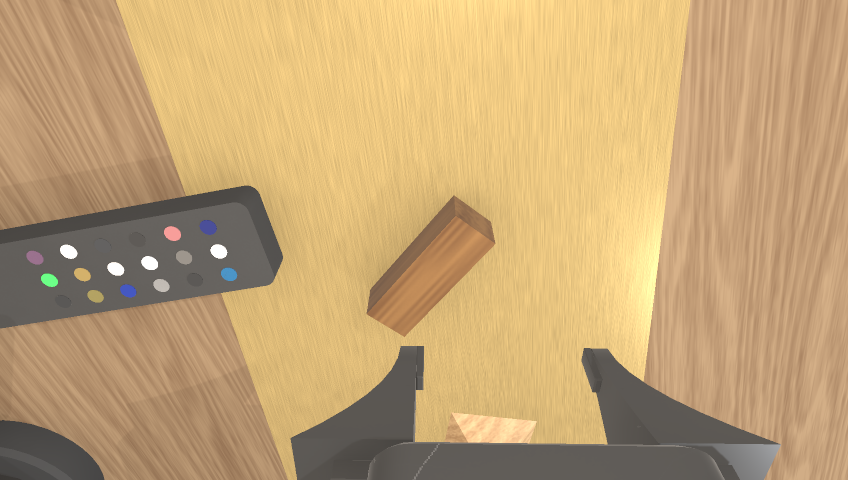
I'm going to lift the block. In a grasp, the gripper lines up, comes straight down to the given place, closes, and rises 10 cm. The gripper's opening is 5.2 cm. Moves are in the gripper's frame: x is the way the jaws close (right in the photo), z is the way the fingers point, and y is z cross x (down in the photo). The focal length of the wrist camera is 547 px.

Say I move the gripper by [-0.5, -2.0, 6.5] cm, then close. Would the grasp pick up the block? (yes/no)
no
